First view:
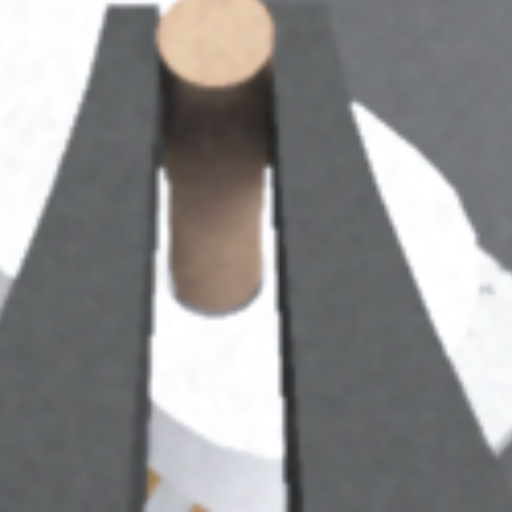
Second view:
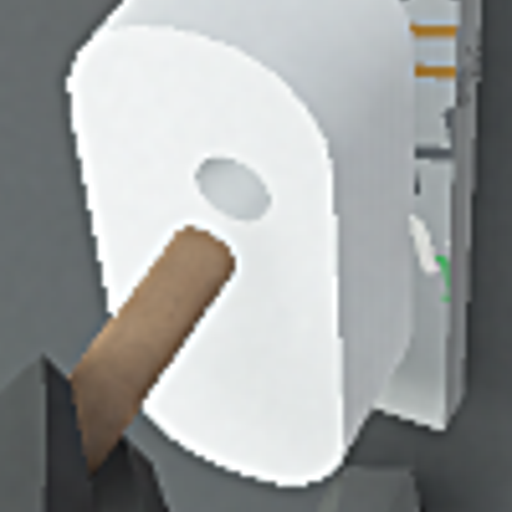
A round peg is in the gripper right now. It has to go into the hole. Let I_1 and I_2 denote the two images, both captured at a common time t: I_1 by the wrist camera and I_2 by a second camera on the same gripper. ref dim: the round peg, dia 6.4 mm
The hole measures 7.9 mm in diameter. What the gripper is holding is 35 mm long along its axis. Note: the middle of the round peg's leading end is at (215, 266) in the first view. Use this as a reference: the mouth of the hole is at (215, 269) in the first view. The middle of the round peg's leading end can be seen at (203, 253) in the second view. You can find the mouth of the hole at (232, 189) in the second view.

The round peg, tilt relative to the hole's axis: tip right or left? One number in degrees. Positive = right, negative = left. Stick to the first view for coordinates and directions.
0
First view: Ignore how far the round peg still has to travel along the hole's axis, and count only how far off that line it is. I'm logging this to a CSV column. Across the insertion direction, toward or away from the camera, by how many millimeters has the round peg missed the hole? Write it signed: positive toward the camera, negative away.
4.2
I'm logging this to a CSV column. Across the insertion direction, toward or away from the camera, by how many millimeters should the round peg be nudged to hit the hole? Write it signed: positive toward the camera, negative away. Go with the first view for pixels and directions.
-4.2
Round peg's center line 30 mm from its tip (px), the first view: (215, 71)
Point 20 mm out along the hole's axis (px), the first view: (215, 156)
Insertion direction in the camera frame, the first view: [-0.01, 0.47, 0.88]
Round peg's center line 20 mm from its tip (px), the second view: (89, 413)
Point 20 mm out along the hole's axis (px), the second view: (128, 334)
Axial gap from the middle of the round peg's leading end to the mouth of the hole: 11.1 mm
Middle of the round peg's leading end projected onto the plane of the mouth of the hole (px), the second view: (260, 174)
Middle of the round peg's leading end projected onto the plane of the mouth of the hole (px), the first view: (215, 323)
